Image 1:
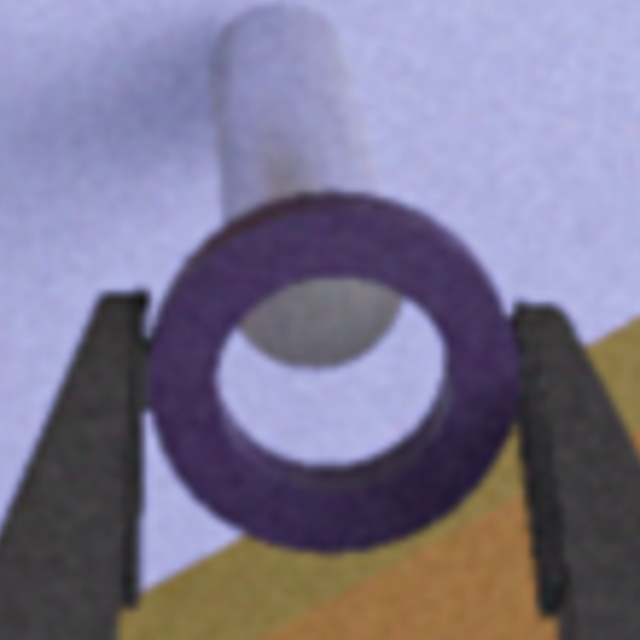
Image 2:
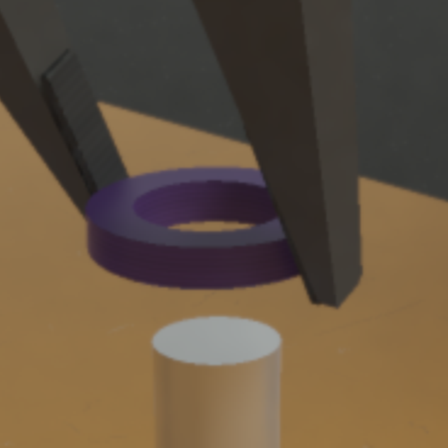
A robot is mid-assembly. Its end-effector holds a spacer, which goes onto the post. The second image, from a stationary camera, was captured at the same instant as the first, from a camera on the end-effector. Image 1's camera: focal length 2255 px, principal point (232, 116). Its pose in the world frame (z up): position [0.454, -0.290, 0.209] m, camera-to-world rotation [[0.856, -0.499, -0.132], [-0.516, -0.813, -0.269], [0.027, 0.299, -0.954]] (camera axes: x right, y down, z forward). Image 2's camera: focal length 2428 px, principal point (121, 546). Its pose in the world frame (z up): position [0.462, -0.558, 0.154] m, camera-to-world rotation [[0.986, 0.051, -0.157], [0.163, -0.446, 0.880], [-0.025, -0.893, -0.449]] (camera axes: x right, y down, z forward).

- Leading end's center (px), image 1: (329, 360)
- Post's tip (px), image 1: (315, 287)
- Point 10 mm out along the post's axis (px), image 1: (325, 346)
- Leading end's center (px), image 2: (211, 247)
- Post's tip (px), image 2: (216, 340)
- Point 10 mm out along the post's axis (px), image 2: (215, 240)
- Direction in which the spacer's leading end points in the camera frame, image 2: [0.03, 0.89, 0.45]
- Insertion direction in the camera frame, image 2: [0.03, 0.89, 0.45]
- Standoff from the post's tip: 9.7 mm
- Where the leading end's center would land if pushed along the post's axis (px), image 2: (212, 344)
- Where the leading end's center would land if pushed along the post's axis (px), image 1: (320, 302)
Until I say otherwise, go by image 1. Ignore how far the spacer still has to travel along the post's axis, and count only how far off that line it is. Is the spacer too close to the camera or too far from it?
Too far
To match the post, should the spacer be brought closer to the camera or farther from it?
Closer
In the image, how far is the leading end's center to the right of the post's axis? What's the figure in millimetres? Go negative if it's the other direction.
0.1
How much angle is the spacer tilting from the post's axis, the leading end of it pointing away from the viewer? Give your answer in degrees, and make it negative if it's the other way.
0
